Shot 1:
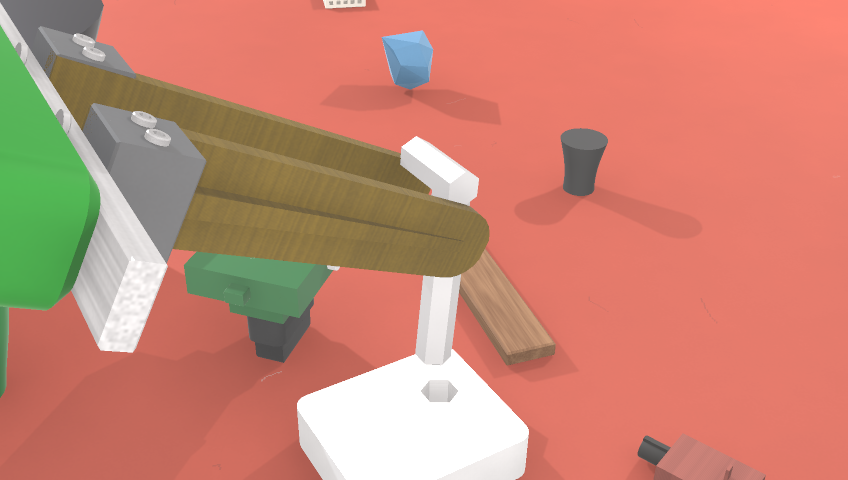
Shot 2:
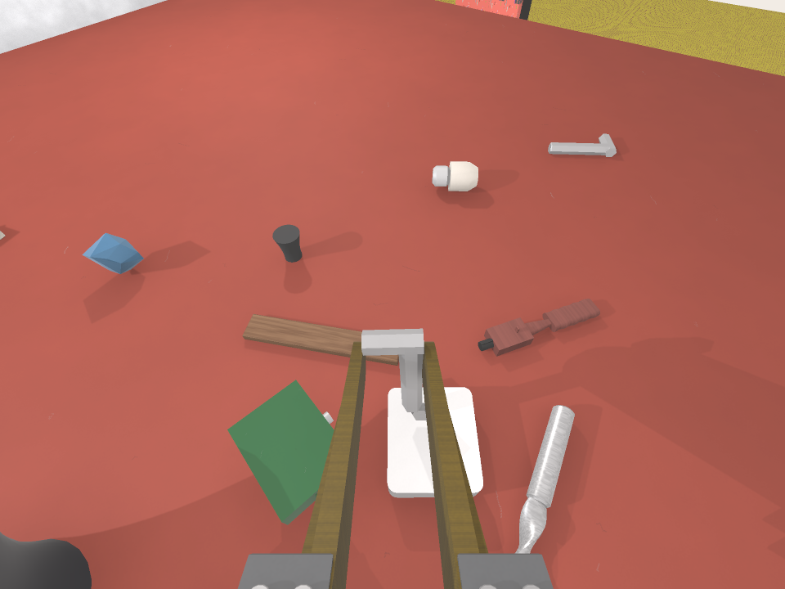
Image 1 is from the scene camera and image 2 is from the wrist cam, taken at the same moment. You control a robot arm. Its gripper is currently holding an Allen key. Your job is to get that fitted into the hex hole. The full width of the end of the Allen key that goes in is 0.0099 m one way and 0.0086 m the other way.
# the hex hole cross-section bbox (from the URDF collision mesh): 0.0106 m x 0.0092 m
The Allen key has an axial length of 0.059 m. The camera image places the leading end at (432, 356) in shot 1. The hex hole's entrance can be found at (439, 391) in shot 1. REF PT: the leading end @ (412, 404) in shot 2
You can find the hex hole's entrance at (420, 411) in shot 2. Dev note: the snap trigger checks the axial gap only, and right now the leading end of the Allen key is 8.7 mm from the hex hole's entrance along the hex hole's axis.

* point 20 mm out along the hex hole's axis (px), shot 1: (441, 335)
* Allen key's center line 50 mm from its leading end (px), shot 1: (451, 194)
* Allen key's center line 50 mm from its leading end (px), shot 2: (410, 346)
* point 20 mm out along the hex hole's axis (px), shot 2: (422, 397)
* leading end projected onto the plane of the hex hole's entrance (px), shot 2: (411, 410)
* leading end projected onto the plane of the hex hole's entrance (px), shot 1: (432, 380)
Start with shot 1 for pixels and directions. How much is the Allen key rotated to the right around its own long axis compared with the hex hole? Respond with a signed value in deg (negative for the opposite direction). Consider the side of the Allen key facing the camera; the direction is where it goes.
0
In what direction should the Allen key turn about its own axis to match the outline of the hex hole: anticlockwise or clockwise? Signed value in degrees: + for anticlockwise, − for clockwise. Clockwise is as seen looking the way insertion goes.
0
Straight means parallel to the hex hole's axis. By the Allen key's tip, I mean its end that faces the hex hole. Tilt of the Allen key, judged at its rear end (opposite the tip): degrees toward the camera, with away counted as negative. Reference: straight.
-5°
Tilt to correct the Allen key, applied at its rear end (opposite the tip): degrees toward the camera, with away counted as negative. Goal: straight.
5°
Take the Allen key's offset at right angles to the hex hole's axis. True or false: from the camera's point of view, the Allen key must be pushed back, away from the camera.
False
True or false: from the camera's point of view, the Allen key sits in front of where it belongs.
False
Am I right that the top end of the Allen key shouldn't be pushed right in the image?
Yes
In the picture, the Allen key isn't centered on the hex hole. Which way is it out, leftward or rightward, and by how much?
Leftward, 2.1 mm
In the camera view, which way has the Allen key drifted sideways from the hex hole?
To the left
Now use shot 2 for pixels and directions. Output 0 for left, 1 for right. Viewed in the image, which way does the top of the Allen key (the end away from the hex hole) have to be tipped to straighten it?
1
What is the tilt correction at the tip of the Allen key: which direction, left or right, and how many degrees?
Left, 3°
